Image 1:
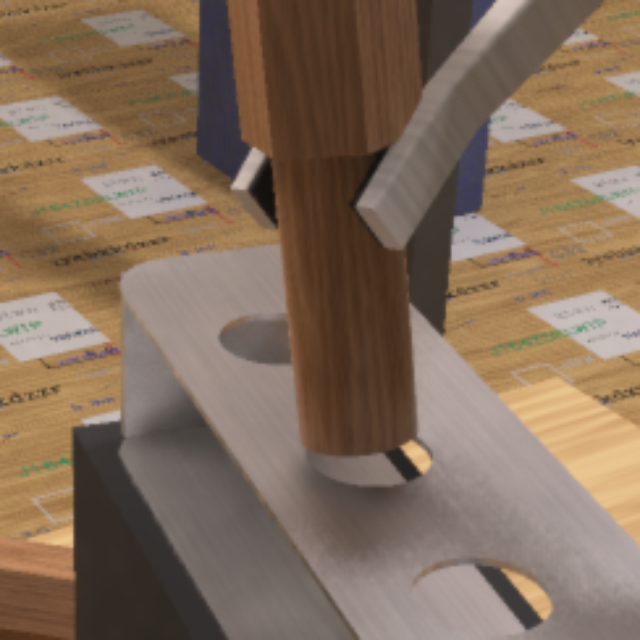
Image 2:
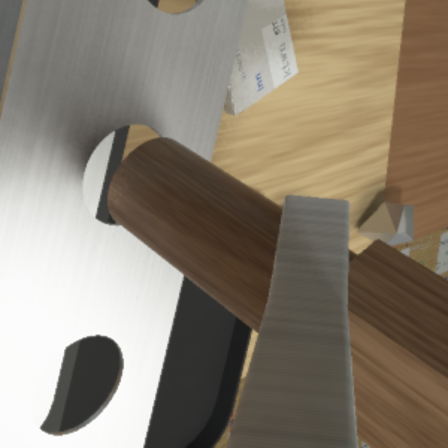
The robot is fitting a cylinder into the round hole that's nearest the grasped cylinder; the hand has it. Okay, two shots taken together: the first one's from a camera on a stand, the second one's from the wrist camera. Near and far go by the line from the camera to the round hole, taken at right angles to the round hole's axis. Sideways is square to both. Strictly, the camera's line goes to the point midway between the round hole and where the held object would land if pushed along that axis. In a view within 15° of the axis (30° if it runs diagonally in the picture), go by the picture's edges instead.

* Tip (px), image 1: (359, 433)
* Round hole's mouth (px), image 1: (368, 453)
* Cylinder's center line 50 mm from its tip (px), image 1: (337, 185)
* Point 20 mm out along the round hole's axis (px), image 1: (375, 363)
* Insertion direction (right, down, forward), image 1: [-0.03, 0.86, 0.51]
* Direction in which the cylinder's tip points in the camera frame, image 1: [0.11, 0.91, 0.39]
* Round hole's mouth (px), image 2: (129, 175)
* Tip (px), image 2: (148, 182)
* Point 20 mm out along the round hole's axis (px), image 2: (181, 200)
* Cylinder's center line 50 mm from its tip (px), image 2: (306, 293)
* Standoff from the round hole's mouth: 5.0 mm
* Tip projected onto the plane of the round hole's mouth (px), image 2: (136, 176)
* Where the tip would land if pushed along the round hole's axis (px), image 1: (357, 455)
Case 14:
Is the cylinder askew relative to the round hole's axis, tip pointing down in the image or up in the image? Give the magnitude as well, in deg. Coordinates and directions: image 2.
Up, 7.5 deg
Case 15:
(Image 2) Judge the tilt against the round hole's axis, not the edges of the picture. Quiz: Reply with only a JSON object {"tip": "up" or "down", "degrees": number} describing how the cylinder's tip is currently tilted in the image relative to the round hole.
{"tip": "up", "degrees": 7.5}
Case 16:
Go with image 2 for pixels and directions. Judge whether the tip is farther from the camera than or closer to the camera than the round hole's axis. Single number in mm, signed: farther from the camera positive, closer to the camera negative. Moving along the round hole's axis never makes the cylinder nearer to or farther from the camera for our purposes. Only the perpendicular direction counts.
2.3
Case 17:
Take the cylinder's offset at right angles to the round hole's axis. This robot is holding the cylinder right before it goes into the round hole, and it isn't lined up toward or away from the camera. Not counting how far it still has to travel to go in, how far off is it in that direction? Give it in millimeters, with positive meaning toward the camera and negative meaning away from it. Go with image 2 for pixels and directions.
-2.3 mm
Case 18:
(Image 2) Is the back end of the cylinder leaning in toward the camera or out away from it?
away
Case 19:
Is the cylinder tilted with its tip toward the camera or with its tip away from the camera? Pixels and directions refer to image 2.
It's tilted 7.5° with its tip toward the camera.
